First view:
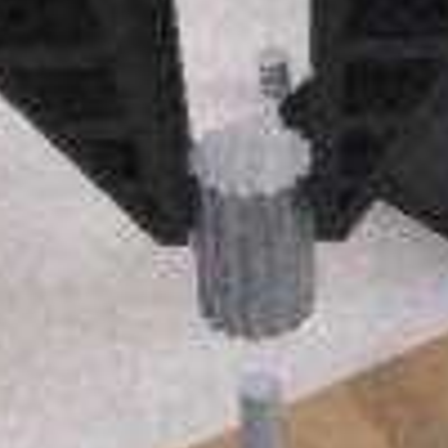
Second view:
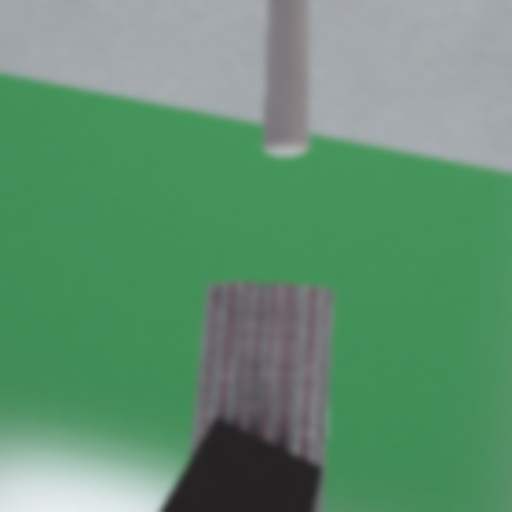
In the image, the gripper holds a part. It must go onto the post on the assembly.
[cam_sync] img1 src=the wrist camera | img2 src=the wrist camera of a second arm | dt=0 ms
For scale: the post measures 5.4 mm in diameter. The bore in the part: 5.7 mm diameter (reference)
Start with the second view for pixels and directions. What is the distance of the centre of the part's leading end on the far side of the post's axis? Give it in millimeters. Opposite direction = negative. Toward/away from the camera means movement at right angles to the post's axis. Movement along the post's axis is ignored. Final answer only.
0
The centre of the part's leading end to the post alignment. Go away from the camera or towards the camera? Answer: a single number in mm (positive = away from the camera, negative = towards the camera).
0
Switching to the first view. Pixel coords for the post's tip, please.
(259, 383)
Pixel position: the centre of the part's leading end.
(257, 299)
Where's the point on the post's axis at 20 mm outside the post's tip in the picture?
(252, 257)
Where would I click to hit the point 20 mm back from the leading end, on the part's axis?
(250, 165)
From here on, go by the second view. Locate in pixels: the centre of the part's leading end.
(271, 287)
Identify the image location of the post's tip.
(285, 151)
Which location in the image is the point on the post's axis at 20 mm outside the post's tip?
(282, 338)
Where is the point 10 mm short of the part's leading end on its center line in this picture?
(263, 387)
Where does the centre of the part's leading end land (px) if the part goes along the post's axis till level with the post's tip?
(274, 152)
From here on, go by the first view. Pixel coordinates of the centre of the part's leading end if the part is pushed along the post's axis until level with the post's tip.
(262, 391)
